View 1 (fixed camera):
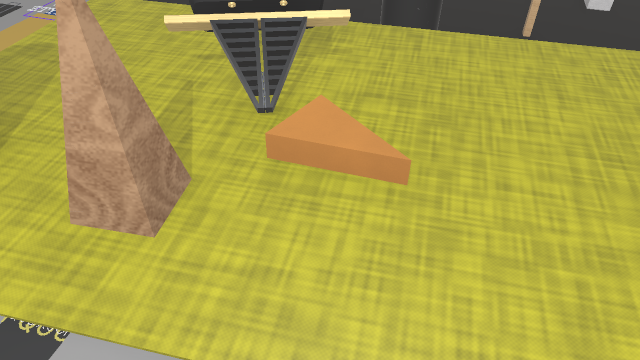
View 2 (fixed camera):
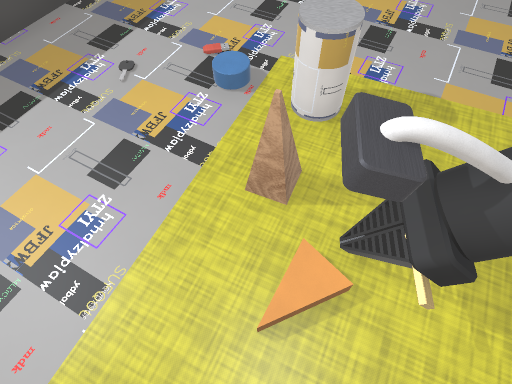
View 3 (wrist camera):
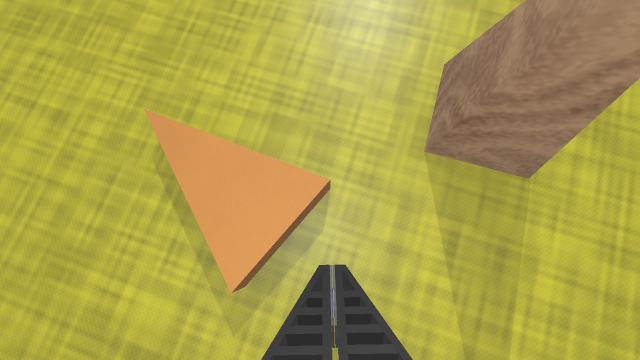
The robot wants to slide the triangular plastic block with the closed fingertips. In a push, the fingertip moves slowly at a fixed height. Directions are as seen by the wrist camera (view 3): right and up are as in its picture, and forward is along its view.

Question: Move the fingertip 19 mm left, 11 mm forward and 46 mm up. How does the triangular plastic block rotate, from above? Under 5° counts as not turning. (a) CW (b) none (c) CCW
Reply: c

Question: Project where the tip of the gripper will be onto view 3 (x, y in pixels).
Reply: (289, 167)

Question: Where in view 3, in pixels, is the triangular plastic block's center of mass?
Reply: (239, 193)
